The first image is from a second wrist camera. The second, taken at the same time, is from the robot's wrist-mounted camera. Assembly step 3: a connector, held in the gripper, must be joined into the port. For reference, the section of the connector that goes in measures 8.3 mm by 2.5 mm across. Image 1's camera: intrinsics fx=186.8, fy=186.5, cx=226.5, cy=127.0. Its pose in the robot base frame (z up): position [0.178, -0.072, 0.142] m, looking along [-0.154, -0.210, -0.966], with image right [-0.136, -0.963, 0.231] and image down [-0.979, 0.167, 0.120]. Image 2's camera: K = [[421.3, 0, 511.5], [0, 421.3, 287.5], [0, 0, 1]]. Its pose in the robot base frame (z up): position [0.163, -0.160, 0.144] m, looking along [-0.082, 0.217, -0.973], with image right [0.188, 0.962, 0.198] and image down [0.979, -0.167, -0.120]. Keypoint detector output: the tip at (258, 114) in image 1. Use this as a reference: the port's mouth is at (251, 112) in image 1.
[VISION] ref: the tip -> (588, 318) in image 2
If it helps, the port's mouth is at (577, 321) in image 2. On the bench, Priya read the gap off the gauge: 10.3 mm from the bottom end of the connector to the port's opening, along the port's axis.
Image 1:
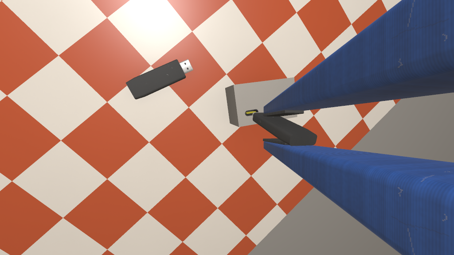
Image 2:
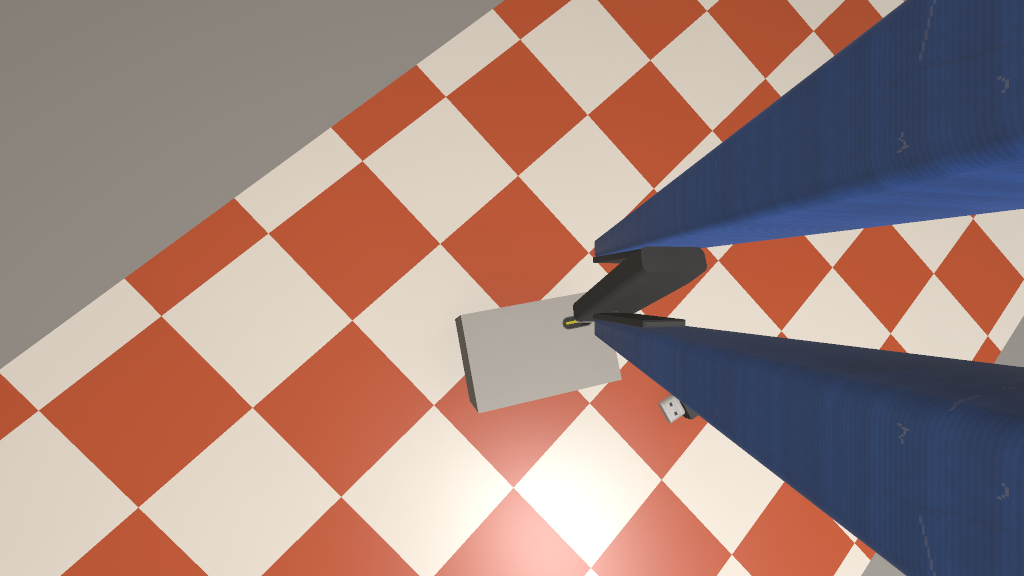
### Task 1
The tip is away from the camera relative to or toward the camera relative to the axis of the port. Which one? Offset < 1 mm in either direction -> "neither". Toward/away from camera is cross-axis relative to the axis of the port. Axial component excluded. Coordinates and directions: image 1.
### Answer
neither

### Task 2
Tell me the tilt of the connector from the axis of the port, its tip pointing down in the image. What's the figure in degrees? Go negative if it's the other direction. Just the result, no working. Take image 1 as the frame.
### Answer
-10

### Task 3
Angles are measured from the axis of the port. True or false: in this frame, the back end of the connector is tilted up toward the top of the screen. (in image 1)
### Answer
False

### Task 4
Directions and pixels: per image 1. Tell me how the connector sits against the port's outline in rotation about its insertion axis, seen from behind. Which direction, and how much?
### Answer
Clockwise, 10 degrees

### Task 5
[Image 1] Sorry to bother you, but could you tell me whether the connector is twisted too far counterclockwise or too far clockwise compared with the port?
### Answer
Clockwise

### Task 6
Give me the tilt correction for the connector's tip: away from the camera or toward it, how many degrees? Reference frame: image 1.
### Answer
Away from the camera, 3°
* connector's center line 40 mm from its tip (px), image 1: (297, 136)
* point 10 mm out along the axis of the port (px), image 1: (257, 113)
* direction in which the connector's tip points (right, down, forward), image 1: [-0.25, -0.30, 0.92]
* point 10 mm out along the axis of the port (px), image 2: (590, 319)
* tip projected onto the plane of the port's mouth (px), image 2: (575, 319)
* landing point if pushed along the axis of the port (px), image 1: (252, 113)
